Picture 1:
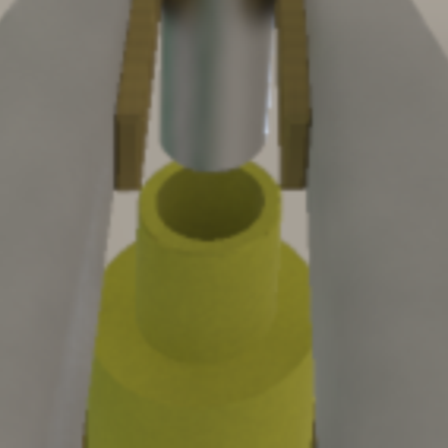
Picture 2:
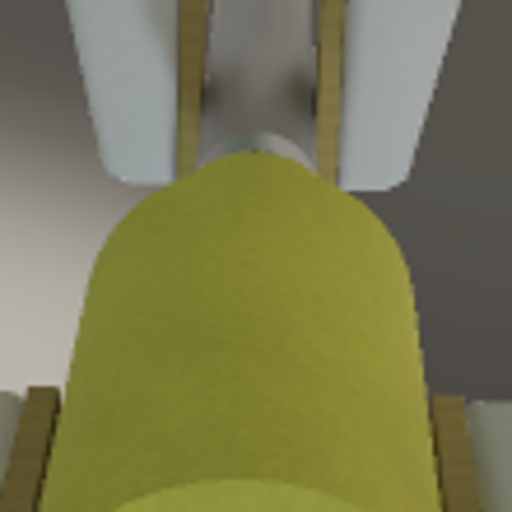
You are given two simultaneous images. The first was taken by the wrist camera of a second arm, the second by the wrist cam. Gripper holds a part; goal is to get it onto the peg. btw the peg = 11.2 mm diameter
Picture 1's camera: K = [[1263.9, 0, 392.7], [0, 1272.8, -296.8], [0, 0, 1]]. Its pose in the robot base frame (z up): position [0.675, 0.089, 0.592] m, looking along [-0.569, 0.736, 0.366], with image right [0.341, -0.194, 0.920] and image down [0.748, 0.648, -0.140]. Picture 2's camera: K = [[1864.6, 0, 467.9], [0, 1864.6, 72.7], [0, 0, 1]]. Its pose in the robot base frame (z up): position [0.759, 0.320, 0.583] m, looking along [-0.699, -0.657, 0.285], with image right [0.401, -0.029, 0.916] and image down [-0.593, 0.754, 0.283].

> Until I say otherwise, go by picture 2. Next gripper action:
It's lined up and straight, so guide it straight on.

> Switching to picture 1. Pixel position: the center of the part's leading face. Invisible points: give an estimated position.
(210, 200)

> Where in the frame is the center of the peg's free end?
(212, 142)

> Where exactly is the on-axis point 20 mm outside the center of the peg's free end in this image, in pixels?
(206, 291)

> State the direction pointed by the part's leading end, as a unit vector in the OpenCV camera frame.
[0.08, -0.93, -0.35]

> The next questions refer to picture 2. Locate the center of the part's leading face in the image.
(253, 231)

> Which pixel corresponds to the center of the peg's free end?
(255, 194)

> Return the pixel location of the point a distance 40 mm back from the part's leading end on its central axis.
(243, 499)

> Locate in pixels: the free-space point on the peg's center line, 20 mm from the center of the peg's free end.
(251, 300)

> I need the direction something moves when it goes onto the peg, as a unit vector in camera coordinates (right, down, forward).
[-0.09, -0.36, 0.93]

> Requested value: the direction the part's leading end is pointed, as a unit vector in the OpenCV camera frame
[-0.09, -0.36, 0.93]

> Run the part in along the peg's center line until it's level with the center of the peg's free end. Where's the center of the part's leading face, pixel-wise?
(255, 195)

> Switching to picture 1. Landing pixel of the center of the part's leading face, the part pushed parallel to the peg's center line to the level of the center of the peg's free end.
(212, 142)
